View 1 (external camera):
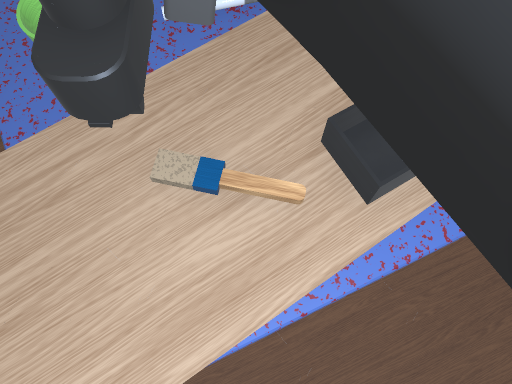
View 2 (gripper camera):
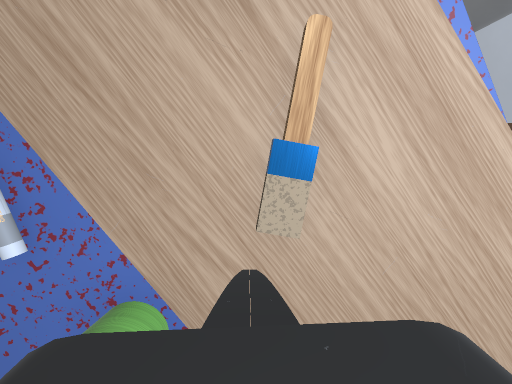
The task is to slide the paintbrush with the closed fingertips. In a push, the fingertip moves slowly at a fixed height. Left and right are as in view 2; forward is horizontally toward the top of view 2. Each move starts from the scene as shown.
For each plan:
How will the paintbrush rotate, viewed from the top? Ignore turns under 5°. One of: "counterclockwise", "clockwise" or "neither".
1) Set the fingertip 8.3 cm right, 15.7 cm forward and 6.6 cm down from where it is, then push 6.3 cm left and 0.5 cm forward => counterclockwise
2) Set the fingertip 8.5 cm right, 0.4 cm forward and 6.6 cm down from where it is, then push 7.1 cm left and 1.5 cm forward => clockwise
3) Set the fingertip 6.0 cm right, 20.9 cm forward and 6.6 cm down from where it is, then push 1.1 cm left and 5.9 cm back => neither
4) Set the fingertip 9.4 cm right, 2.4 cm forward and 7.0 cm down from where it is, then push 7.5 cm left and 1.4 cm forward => clockwise
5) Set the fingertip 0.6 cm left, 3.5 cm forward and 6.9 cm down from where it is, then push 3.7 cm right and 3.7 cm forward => counterclockwise
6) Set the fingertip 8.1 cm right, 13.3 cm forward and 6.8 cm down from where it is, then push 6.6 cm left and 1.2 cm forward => counterclockwise
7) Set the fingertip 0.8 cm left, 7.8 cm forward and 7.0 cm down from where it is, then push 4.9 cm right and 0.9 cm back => counterclockwise
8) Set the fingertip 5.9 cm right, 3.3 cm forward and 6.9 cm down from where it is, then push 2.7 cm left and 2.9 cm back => clockwise
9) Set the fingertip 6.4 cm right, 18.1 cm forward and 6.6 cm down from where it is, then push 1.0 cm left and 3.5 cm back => neither
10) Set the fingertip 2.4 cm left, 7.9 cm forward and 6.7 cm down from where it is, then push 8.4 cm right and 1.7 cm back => counterclockwise
